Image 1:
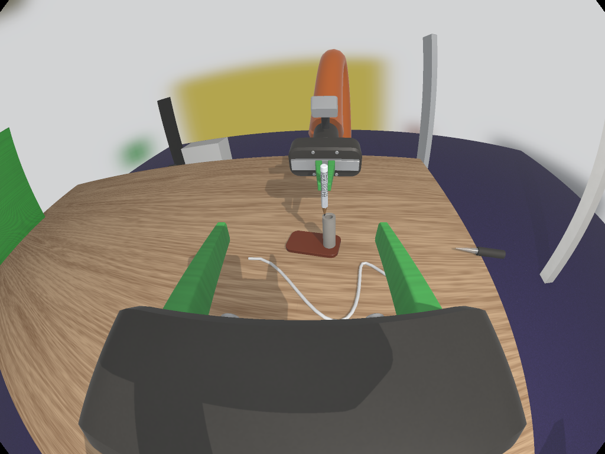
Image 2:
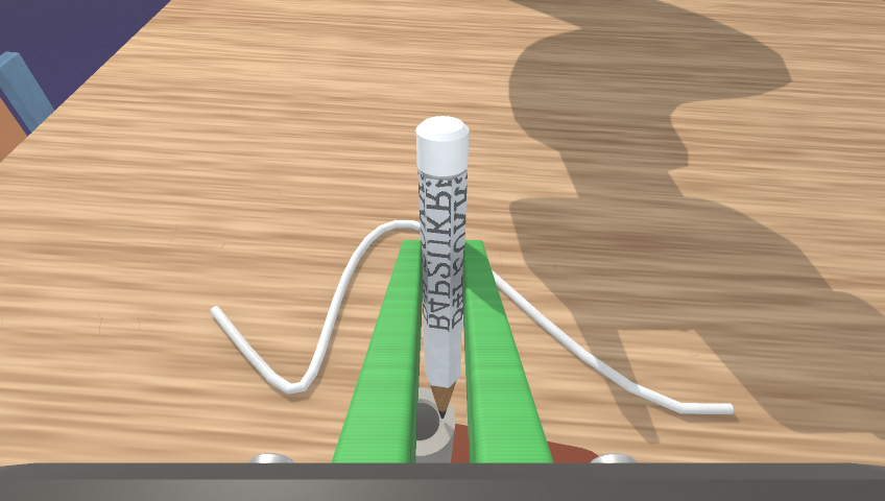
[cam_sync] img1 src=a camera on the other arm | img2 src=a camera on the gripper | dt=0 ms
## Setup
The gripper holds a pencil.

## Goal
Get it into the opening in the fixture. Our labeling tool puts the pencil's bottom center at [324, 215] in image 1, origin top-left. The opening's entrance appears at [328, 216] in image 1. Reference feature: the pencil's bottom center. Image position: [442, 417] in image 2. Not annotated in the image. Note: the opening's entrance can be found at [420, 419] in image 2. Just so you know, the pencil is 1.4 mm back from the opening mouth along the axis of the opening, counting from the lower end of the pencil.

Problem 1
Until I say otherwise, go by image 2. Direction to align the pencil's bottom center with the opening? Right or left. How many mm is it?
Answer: 6.1 mm left
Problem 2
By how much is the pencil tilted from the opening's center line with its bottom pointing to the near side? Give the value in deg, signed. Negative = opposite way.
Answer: +10
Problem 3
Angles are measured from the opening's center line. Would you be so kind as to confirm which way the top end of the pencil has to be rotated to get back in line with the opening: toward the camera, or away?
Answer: Toward
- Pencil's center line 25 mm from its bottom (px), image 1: [324, 202]
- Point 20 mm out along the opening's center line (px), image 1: [328, 204]
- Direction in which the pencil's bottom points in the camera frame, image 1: [0.07, 0.67, 0.74]
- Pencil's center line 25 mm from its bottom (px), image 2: [442, 357]
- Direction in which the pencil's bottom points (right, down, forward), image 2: [0.00, 0.79, 0.61]
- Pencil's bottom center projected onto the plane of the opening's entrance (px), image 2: [442, 419]
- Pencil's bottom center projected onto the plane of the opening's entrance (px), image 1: [324, 216]
